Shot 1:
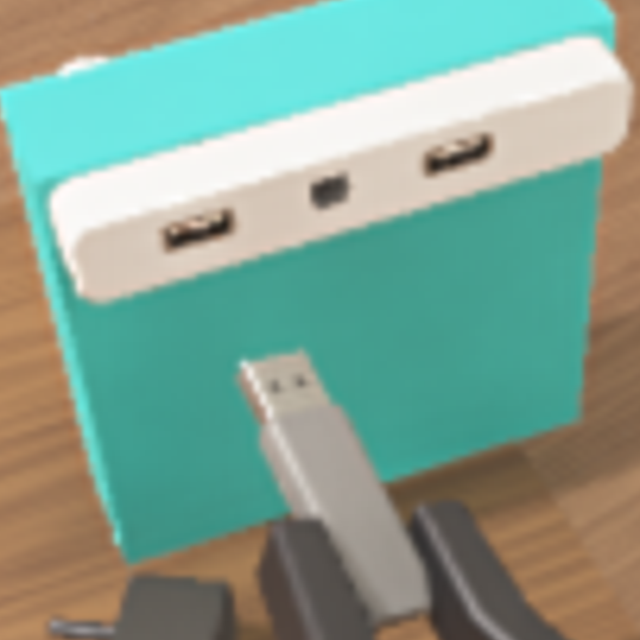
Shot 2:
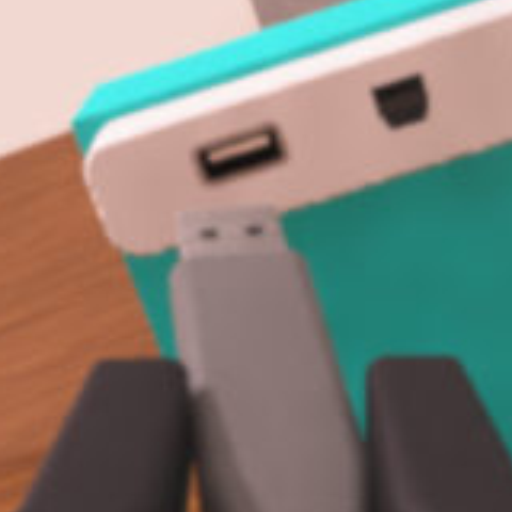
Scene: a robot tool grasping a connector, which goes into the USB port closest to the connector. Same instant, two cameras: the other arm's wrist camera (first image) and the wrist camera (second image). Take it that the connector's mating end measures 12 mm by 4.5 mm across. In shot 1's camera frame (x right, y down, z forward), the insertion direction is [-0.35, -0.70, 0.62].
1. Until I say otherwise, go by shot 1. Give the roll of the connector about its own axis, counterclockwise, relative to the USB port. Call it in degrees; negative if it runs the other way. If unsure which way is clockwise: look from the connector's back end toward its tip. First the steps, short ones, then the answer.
Across its tip, its midline runs from (239, 370) to (299, 357)
Matched to the USB port, that would run from (238, 376) to (301, 352)
So it's rolled about 18° clockwise
Answer: -18
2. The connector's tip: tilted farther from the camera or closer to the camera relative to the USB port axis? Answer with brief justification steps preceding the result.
Tip at (270, 364)
50 mm back along its center line: (396, 614)
If it were straight, that would be at (377, 582)
The difference has a component of 47.8 px farther from the camera
At about 3.41 px/mm, that's 47.8 / 3.41 = 14.0 mm
Its back end leans asin(14.0 / 50) = 16° that way, so its tip points closer to the camera
Answer: closer
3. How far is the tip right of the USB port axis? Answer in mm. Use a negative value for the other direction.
+1.0
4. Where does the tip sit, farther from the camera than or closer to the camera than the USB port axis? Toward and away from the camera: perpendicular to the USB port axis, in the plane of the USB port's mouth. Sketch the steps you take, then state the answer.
Shot 1: tip at (270, 364), USB port at (198, 230)
Shot 2: tip at (225, 222), USB port at (240, 155)
Let g be the gap along the axis, d the offset away from shot 1's camera, and s the offset to the right in shot 1
s ≈ 1.0 mm
In shot 1 it looks 25.9 mm out along the axis: 0.69 g + 0.72 d = 25.9
In shot 2 it looks -0.9 mm across the axis (right is positive): 0.61 d + 0.79 s = -0.9
Solving: g = 40.4 mm, d = -2.8 mm
Answer: closer
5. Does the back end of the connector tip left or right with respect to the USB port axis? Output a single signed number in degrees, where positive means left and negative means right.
-1
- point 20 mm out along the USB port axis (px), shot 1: (232, 299)
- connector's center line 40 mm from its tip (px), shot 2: (278, 456)
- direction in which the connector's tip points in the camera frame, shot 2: [-0.17, -0.49, 0.86]
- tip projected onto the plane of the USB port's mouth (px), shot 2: (236, 137)
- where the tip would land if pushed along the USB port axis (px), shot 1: (198, 218)
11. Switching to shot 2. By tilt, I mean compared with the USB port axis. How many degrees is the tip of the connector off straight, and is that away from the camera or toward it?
13°, toward the camera
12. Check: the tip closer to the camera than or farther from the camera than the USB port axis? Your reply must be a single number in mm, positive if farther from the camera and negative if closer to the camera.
-2.8
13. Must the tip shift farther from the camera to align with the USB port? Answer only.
yes
